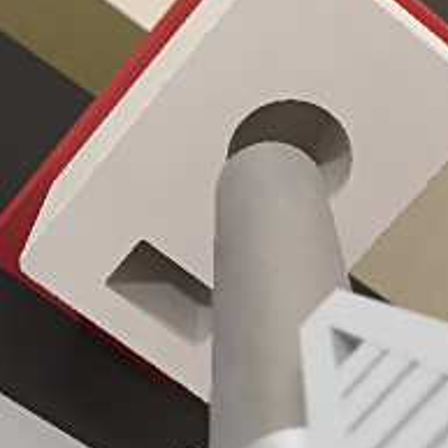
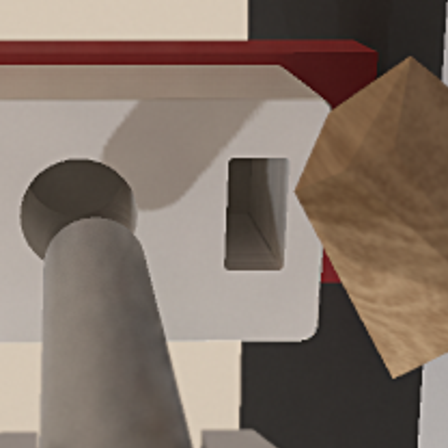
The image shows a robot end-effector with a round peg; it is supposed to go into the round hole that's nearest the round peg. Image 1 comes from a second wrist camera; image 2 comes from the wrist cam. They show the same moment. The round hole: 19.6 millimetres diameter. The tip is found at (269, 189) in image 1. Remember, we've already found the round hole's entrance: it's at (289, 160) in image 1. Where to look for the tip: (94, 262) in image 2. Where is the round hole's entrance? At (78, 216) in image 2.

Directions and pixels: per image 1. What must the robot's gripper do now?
Shift the round peg 3.5 mm to the right. Then guide it straight in.
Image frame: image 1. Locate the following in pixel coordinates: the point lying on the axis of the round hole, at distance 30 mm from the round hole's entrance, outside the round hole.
(302, 231)
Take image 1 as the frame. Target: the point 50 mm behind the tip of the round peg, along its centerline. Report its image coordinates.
(288, 356)
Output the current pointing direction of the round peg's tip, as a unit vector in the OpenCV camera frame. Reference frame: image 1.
[-0.03, -0.28, 0.96]
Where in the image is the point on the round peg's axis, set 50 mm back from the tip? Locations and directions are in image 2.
(111, 417)
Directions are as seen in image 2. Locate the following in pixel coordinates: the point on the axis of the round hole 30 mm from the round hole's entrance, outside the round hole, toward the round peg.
(83, 279)
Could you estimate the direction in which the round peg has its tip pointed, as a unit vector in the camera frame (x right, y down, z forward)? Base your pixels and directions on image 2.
[-0.03, -0.28, 0.96]
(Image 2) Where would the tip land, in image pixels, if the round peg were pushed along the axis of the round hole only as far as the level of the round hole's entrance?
(91, 233)
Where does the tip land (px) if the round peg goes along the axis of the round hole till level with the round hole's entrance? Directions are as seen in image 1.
(266, 158)
